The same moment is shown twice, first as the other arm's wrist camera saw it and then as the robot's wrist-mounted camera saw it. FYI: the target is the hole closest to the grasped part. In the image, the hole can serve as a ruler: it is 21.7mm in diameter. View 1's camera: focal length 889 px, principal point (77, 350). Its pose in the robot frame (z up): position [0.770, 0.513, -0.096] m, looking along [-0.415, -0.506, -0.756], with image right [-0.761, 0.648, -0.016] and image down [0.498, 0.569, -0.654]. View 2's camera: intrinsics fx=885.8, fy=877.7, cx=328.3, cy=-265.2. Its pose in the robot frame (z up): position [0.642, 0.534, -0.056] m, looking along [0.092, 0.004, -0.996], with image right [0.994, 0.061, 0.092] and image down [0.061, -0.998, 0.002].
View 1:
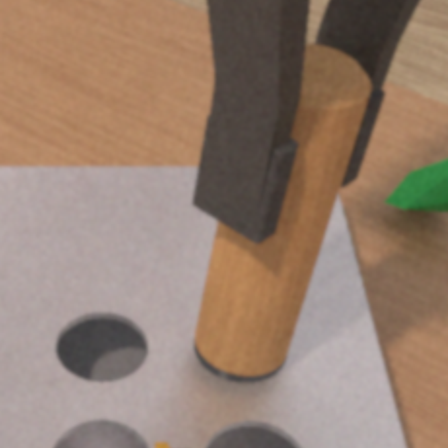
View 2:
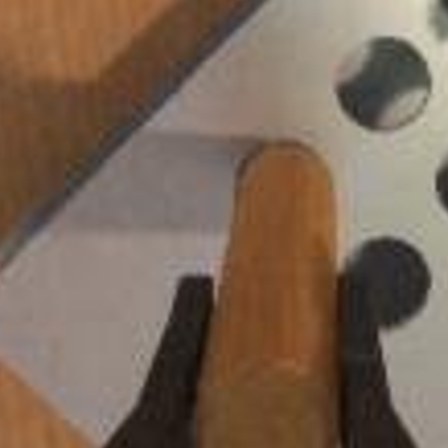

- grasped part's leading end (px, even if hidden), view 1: (239, 347)
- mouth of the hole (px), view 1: (240, 346)
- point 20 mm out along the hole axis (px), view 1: (251, 285)
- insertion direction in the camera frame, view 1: [0.02, 0.65, 0.76]
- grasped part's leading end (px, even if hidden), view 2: (287, 189)
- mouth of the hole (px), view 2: (282, 189)
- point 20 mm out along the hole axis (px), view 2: (286, 240)
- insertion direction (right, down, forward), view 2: [-0.09, 0.00, 1.00]
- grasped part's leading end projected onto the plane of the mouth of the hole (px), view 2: (287, 187)
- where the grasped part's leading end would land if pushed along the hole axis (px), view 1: (239, 350)

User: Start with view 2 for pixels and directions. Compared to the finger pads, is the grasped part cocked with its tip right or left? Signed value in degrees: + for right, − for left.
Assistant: 0

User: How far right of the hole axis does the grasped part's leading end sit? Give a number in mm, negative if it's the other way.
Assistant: 1.1

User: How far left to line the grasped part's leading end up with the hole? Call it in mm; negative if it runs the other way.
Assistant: 1.1
